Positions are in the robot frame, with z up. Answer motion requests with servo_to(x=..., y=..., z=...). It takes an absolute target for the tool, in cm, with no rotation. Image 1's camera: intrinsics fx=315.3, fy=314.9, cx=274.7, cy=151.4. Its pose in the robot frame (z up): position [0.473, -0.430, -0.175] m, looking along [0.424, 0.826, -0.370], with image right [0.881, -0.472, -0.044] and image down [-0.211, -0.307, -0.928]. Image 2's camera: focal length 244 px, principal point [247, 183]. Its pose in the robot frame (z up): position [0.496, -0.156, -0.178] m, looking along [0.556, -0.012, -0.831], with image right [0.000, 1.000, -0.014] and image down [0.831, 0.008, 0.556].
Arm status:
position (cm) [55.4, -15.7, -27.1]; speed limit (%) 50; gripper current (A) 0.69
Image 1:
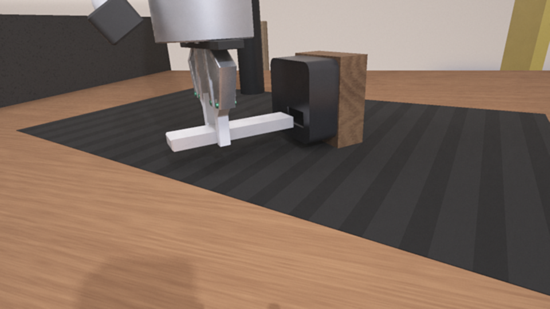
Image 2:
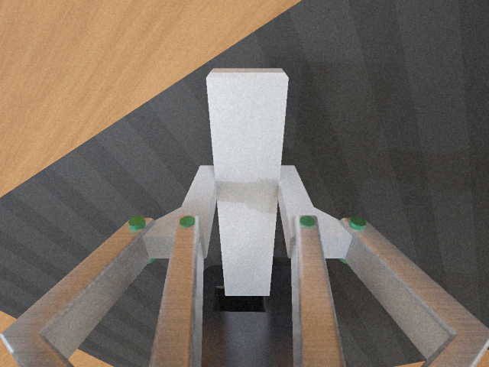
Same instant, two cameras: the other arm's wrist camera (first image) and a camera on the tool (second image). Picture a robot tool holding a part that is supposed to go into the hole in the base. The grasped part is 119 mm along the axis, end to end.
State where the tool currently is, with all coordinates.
[55.4, -15.7, -27.1]
